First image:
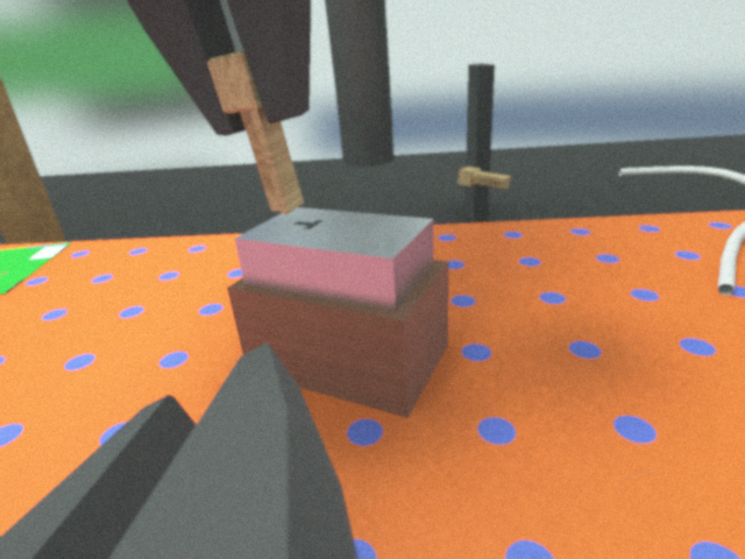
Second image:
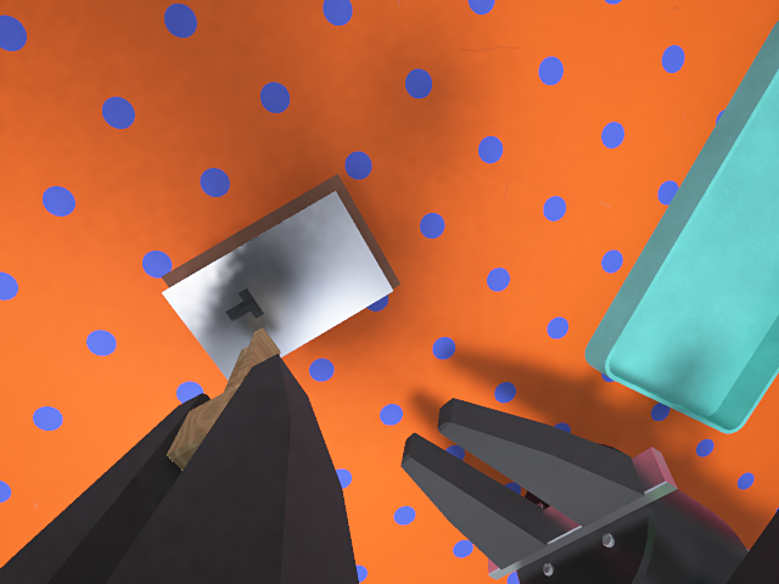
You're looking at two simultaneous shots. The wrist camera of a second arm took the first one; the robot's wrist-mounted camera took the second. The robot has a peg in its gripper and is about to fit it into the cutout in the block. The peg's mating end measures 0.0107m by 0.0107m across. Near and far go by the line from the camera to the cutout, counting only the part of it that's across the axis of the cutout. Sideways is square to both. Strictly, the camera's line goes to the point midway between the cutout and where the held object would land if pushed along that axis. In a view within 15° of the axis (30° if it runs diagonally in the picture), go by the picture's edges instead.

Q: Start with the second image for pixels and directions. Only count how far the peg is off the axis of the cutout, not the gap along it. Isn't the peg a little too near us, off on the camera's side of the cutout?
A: No
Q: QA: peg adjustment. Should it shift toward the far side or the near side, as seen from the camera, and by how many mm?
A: Near side, 6.4 mm
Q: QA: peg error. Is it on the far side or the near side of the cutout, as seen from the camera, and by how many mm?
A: Far side, 6.4 mm
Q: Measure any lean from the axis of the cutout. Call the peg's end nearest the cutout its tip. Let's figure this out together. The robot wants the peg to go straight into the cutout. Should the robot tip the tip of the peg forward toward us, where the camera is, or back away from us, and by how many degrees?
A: Back away from us, 7 degrees.
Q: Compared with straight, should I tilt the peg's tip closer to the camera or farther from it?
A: Farther from the camera.
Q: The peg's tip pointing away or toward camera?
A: toward
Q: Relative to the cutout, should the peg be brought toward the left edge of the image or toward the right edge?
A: It should be brought toward the left edge.
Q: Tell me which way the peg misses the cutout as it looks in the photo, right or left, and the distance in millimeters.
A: Right, 10.7 millimeters
